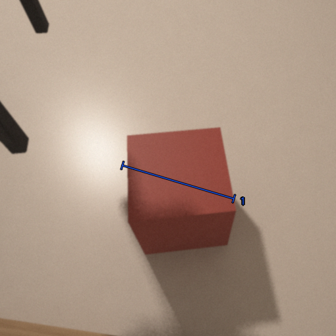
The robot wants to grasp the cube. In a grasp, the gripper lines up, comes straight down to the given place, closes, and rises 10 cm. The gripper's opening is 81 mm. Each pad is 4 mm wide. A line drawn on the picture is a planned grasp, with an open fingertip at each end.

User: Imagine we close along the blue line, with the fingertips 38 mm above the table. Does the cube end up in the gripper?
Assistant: Yes
